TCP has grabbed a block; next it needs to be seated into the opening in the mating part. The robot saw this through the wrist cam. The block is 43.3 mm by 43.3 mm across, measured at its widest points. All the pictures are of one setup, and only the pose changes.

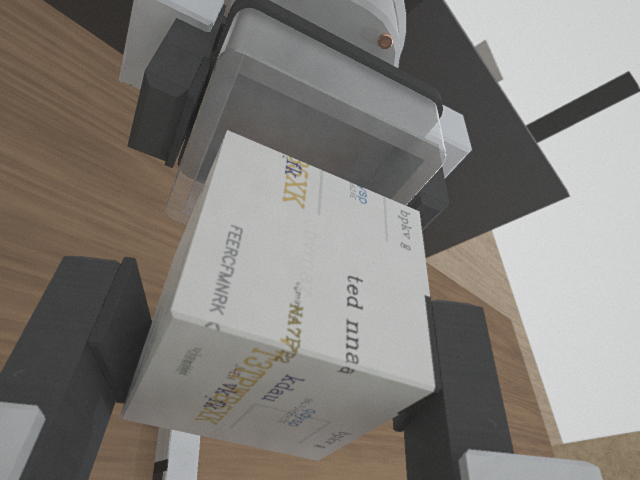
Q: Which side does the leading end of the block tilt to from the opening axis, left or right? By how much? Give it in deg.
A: 0°

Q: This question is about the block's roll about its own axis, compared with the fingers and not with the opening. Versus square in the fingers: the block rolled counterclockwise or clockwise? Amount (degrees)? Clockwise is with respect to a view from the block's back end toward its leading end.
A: Clockwise, 19°

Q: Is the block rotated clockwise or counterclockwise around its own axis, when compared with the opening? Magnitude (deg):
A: 0°

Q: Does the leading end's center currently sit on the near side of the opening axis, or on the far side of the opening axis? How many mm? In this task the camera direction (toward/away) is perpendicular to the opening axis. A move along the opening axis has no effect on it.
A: Far side, 0.7 mm

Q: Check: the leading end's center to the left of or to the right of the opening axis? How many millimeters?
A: Left, 0.3 mm

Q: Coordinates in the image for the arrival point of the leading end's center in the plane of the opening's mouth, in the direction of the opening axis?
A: x=293, y=190

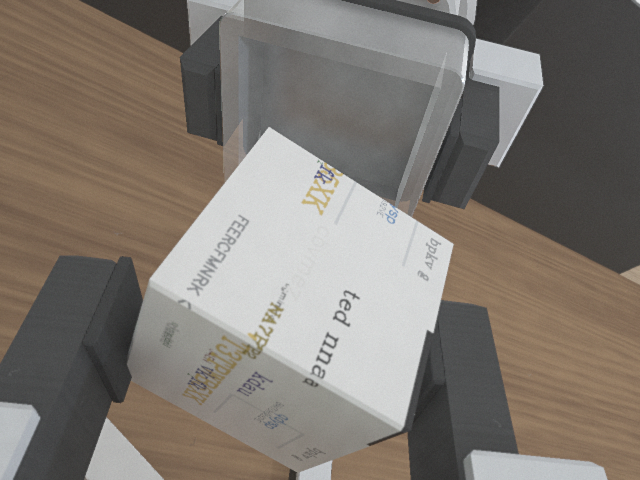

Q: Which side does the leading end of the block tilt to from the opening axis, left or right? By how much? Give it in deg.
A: Right, 5°

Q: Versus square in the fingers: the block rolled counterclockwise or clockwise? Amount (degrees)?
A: Clockwise, 18°

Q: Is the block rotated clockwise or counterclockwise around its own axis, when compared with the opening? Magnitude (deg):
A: Clockwise, 18°

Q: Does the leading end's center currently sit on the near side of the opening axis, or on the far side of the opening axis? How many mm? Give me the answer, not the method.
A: Far side, 6.2 mm

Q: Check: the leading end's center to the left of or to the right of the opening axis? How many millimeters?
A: Right, 7.6 mm

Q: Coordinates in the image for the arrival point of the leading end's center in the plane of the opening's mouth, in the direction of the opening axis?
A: x=343, y=173

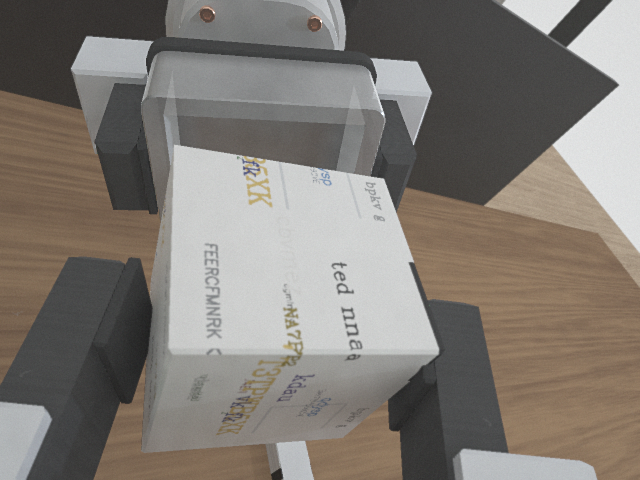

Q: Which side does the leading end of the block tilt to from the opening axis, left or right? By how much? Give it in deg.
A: Left, 4°

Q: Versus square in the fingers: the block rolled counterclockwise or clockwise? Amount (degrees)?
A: Clockwise, 13°

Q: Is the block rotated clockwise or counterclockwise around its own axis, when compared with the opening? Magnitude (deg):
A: Clockwise, 13°

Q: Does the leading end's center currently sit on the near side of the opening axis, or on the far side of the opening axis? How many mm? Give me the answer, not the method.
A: Near side, 6.4 mm

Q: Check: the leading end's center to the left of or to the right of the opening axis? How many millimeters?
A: Left, 1.3 mm

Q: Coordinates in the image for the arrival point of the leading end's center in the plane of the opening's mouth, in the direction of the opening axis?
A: x=258, y=175

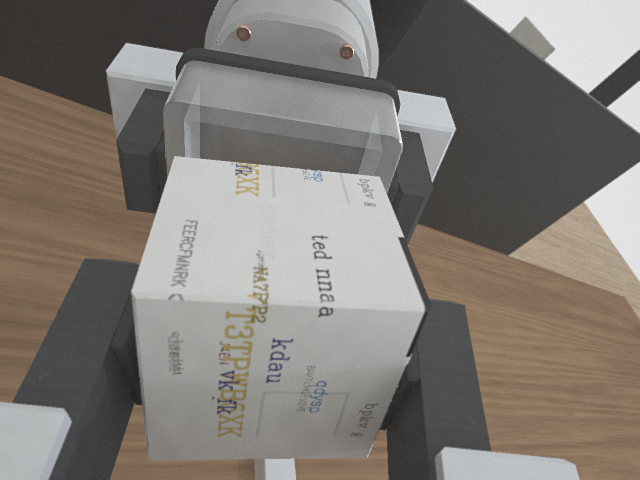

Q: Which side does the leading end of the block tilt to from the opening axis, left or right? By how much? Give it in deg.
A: Left, 5°

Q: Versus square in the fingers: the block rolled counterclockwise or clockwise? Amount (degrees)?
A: Clockwise, 1°

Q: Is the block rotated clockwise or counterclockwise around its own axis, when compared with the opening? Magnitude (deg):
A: 0°

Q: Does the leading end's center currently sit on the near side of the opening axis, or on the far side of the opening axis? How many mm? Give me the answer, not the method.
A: Near side, 2.7 mm

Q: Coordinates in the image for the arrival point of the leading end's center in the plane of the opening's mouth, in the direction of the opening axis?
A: x=275, y=202

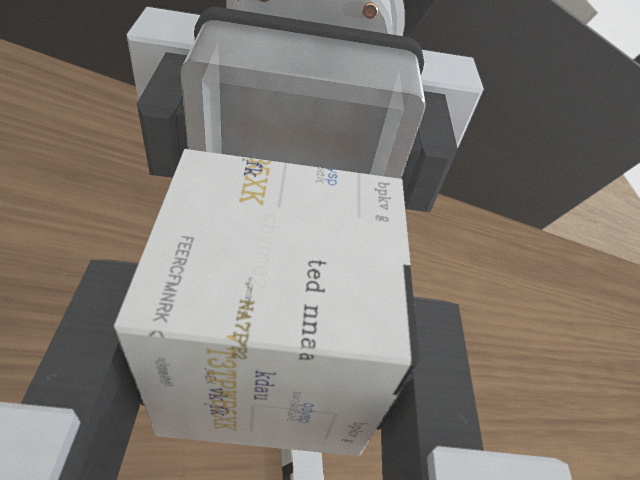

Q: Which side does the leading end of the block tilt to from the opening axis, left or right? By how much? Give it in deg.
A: 0°

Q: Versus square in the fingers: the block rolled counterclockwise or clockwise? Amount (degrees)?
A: 0°

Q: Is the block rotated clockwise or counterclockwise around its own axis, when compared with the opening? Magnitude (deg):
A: 0°

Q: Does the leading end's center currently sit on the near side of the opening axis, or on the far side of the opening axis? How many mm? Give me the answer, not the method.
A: 0.0 mm

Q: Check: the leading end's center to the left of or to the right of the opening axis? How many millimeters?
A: 0.0 mm

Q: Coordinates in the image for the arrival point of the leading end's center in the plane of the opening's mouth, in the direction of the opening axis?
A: x=295, y=172

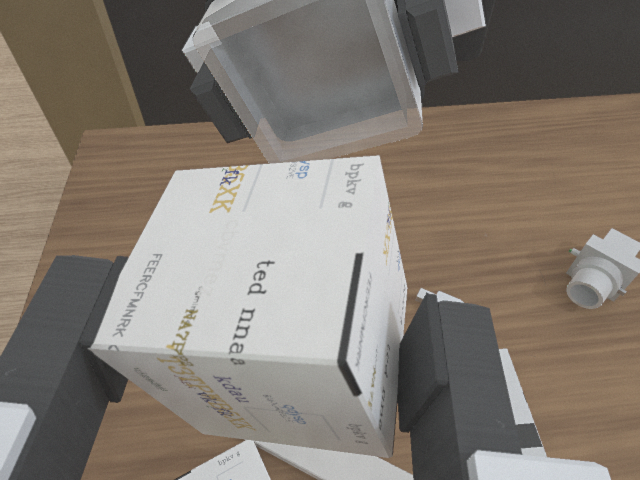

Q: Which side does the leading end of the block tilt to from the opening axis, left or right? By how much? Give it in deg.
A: Right, 5°

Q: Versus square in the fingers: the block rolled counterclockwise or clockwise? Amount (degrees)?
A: Counterclockwise, 22°

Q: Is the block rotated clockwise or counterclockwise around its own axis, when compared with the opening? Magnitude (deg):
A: Clockwise, 9°

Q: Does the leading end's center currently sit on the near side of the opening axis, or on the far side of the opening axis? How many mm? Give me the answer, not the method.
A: Far side, 1.2 mm

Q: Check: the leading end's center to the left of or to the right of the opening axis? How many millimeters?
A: Right, 3.7 mm

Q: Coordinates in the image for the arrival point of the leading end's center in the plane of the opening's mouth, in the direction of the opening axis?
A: x=324, y=93

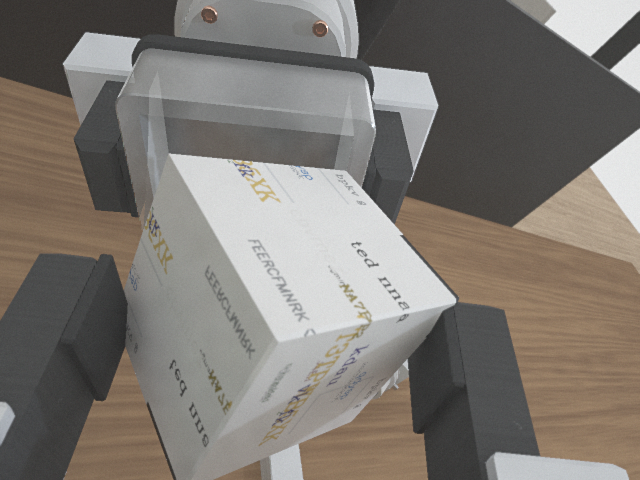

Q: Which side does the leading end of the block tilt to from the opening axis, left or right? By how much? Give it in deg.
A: Left, 30°

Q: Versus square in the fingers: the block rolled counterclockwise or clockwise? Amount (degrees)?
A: Clockwise, 22°

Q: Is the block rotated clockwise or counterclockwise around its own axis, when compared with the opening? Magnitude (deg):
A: Clockwise, 22°

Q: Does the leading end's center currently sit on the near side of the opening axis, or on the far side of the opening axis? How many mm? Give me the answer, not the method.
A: Near side, 2.4 mm

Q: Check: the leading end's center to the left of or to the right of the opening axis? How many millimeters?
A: Left, 2.2 mm

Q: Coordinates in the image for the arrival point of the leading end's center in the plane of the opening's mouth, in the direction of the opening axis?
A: x=239, y=194

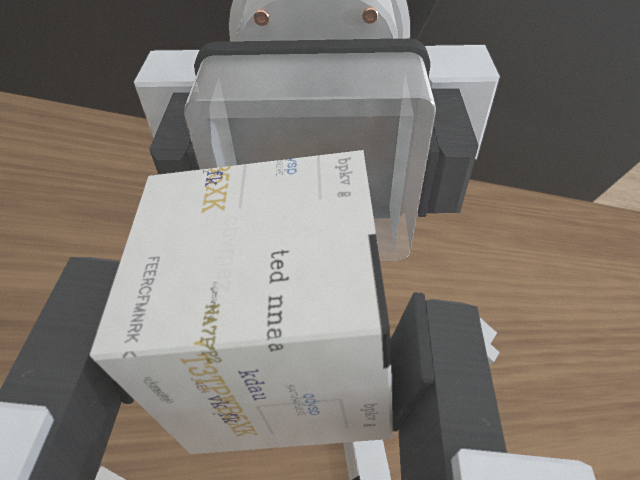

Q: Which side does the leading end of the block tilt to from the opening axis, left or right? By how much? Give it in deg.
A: Left, 3°

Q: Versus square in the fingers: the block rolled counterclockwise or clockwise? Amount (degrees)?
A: Counterclockwise, 15°

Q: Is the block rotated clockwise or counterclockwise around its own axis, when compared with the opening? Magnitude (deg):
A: Counterclockwise, 6°

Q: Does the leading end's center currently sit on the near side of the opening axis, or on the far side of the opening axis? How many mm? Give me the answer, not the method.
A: Near side, 1.3 mm

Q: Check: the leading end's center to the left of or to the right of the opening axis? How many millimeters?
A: Left, 8.4 mm

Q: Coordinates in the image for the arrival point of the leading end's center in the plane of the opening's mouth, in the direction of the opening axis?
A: x=280, y=187
